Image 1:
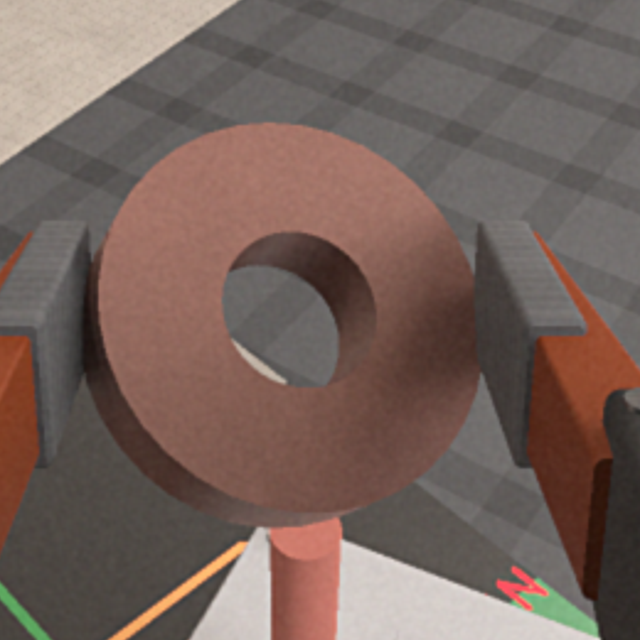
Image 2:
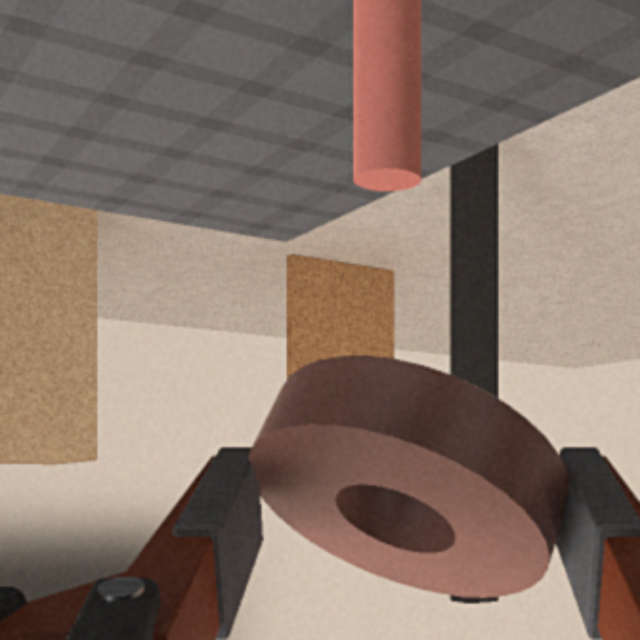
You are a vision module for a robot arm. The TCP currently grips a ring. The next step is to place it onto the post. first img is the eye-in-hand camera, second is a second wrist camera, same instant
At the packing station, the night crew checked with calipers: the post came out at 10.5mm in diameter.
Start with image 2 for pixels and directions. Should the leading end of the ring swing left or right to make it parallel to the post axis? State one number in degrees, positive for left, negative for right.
+19
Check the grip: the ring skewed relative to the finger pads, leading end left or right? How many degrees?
Right, 19 degrees
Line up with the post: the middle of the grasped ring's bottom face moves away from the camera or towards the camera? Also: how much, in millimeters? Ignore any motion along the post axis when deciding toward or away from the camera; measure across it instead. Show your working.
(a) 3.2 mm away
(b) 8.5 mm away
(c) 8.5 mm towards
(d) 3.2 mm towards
Image 2: leading end at (421, 454), post at (387, 180)
Image 1: leading end at (267, 337), post at (305, 529)
Let g be the gap along the axis, d the offset away from image 2's camera, and s the offset to the right in image 2
s ≈ 5.2 mm
In image 2 it looks 39.3 mm out along the axis: 0.95 g + 0.31 d - 0.01 s = 39.3
In image 1 it looks 22.8 mm out along the axis: 0.6 g + 0.8 d - 0.02 s = 22.8
Solving: g = 42.5 mm, d = -3.2 mm
Final answer: a
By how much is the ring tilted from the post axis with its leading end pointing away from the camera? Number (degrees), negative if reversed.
+28
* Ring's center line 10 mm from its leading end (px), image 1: (295, 312)
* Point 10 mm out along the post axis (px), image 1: (306, 486)
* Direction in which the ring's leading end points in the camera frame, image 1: [-0.33, 0.32, 0.89]
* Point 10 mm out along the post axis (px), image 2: (387, 245)
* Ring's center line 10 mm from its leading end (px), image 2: (399, 510)
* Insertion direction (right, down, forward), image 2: [0.00, -1.00, 0.00]
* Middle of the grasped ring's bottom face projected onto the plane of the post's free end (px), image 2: (421, 173)
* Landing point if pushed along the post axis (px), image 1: (270, 546)
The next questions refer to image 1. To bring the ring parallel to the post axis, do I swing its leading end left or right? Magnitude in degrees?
Right, 19 degrees
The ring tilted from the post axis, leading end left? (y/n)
Yes
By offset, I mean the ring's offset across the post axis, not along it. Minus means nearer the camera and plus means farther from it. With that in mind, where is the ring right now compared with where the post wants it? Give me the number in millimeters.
-2.9 mm
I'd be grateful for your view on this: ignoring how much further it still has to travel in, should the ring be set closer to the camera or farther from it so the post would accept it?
farther
